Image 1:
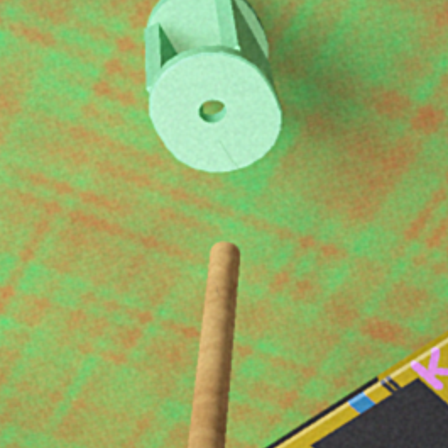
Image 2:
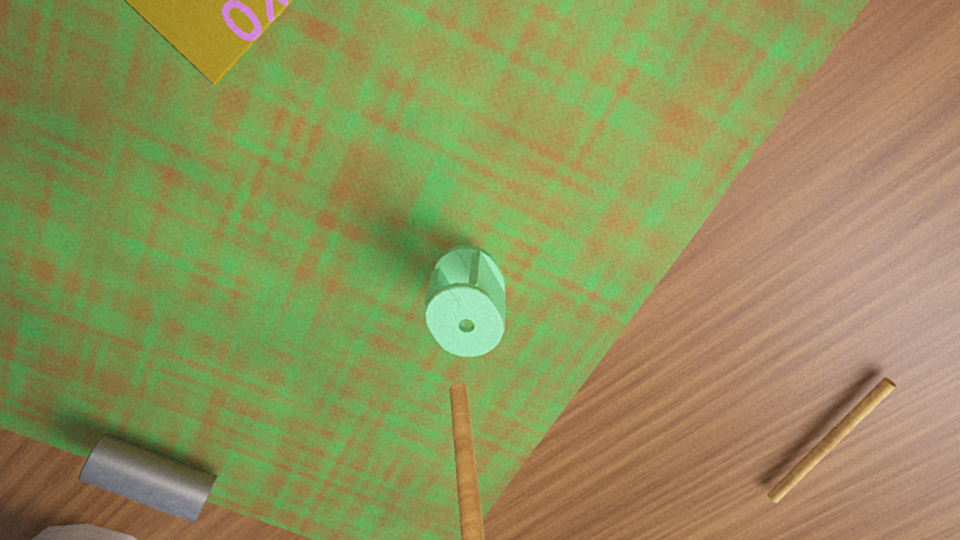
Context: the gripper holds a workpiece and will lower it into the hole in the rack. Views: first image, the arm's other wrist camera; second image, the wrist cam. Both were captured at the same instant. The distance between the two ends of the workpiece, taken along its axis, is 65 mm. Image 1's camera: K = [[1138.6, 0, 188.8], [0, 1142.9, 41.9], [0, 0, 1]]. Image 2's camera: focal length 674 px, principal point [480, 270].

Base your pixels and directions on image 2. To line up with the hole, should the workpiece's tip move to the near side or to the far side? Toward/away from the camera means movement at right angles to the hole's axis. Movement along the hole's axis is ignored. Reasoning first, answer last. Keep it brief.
Image 2: tip at [458, 389], hole at [466, 325]
Image 1: tip at [225, 253], hole at [212, 111]
Let g be the gap along the axis, d the offset away from image 2's camera, and s the offset to the right in image 2
s ≈ -0.2 mm
In image 2 it looks 16.1 mm out along the axis: 0.57 g + 0.82 d = 16.1
In image 1 it looks 21.4 mm out along the axis: 0.55 g - 0.81 d - 0.18 s = 21.4
Solving: g = 33.5 mm, d = -3.6 mm
Answer: Far side
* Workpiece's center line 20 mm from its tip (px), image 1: [216, 349]
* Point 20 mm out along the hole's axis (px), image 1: [220, 180]
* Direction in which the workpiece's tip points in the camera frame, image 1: [0.09, -0.49, 0.87]
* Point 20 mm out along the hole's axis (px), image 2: [461, 367]
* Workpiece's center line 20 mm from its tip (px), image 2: [464, 446]
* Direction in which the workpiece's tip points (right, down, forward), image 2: [-0.09, -0.50, 0.86]
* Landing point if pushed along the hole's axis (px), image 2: [466, 316]
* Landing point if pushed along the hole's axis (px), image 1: [211, 127]

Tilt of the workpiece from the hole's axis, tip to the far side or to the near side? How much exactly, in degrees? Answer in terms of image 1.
Far side, 1°
